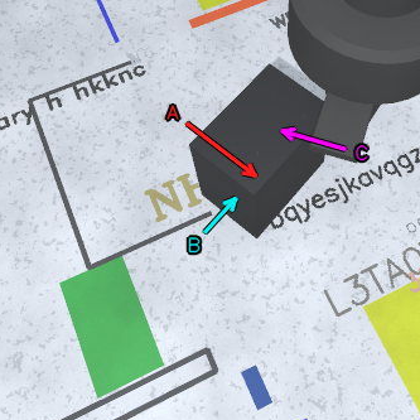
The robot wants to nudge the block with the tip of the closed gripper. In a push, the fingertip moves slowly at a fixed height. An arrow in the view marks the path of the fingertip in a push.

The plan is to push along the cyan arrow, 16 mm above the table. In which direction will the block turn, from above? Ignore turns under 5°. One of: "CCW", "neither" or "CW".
neither
